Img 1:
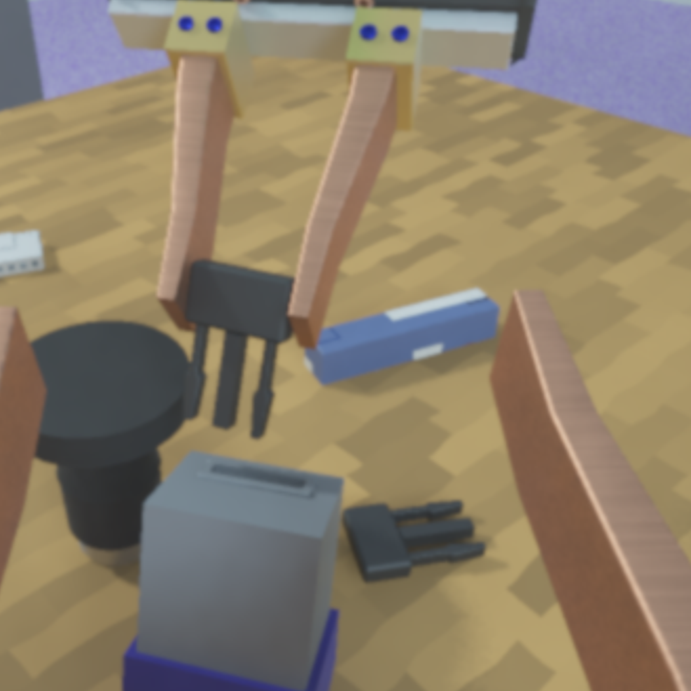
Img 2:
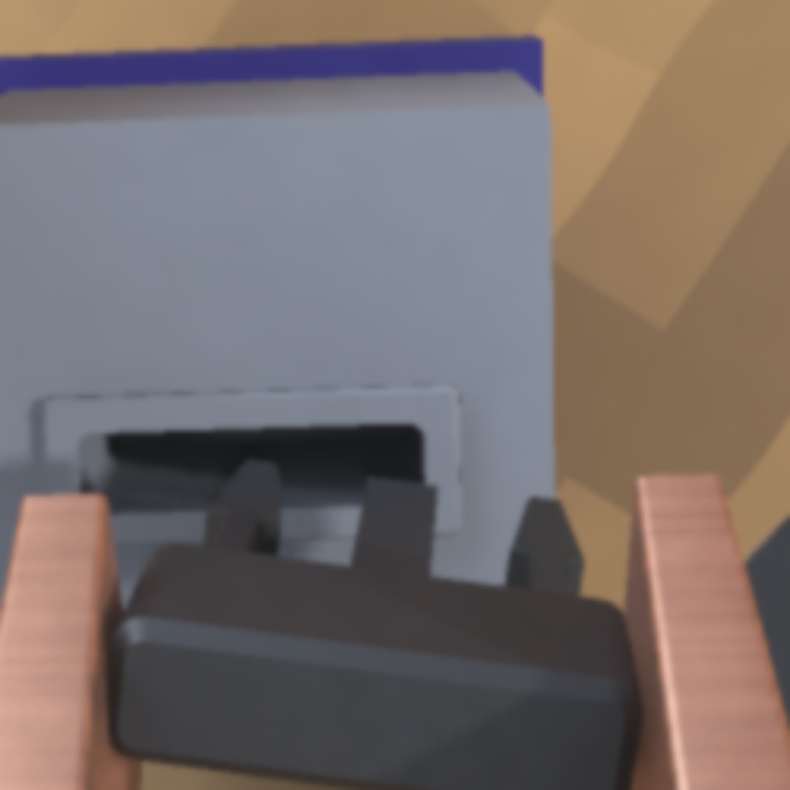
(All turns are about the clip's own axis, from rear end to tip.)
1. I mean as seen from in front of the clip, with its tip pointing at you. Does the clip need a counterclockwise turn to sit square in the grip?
no
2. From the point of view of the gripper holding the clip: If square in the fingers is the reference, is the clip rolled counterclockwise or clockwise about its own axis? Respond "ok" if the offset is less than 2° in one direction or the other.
clockwise
